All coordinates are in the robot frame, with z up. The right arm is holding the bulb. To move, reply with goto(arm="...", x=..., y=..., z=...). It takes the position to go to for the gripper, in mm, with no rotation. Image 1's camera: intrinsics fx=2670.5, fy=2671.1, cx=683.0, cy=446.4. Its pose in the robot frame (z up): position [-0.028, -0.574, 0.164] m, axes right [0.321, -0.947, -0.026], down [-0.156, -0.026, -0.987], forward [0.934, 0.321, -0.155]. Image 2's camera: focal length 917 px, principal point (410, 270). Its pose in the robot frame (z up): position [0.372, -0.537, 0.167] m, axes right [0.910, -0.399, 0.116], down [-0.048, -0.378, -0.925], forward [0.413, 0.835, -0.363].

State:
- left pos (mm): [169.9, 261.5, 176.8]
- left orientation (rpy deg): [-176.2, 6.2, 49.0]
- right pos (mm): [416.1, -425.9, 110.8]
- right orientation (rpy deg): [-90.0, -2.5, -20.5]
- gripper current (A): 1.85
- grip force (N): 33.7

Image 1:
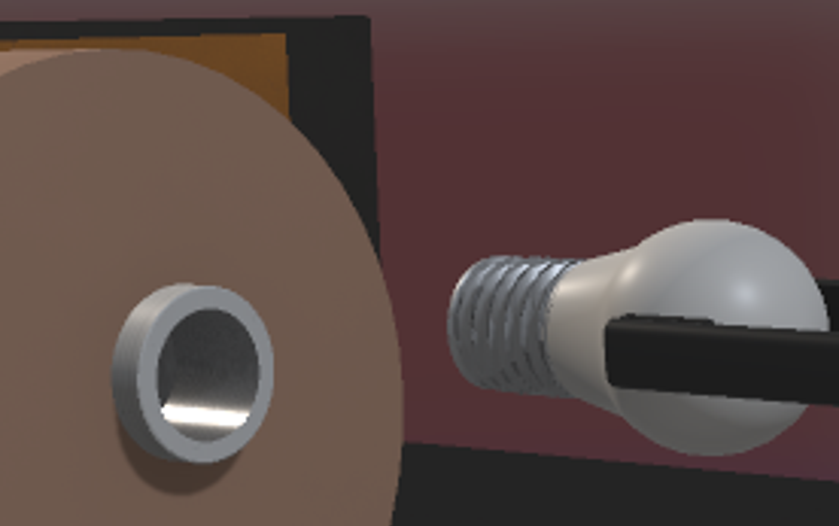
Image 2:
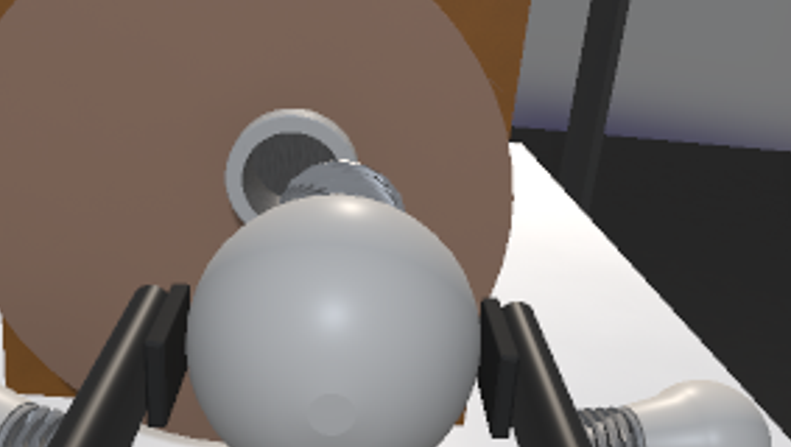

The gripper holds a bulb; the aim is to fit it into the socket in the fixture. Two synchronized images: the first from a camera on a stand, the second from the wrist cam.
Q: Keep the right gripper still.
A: goto(arm="right", x=416.1, y=-425.9, z=110.8)

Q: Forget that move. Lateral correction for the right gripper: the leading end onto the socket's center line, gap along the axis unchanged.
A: goto(arm="right", x=404.1, y=-421.4, z=98.3)
